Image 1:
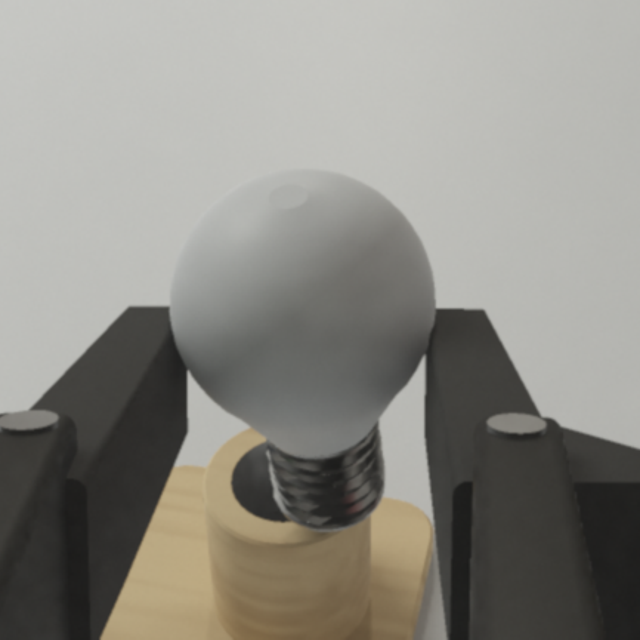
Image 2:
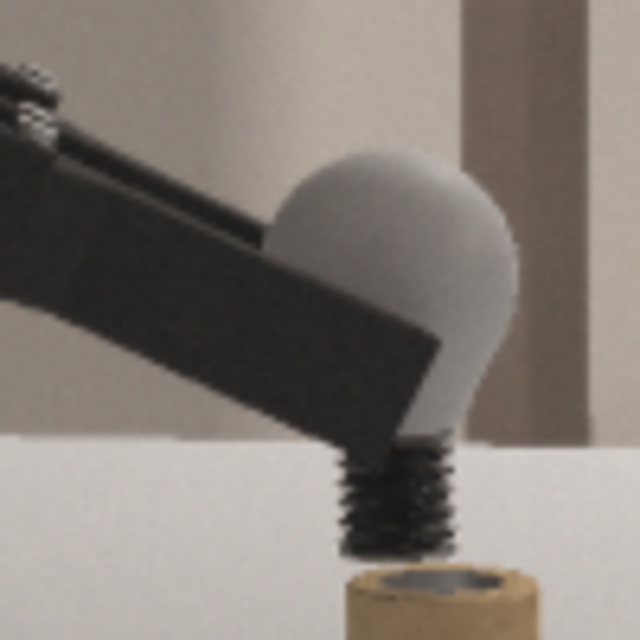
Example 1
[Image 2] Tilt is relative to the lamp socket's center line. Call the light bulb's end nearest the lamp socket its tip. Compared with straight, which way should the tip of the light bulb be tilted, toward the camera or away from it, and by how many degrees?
Away from the camera, 4.7°

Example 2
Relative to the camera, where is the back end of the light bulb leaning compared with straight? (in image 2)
Away from the camera

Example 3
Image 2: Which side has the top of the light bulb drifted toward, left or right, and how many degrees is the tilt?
Left, 1.9°

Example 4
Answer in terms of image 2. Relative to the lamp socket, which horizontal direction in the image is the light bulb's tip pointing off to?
Right

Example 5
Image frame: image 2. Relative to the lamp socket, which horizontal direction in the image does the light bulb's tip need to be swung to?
Left

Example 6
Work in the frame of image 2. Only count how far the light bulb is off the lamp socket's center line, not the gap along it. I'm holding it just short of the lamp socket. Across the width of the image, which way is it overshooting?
To the left.

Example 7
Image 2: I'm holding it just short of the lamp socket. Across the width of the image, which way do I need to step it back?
To the right.

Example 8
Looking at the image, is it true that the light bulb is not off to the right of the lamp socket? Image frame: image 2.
Yes

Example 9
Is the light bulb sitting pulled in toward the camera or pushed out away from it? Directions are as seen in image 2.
Pulled in toward the camera, 6.2 mm.

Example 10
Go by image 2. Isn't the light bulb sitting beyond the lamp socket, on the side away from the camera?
No
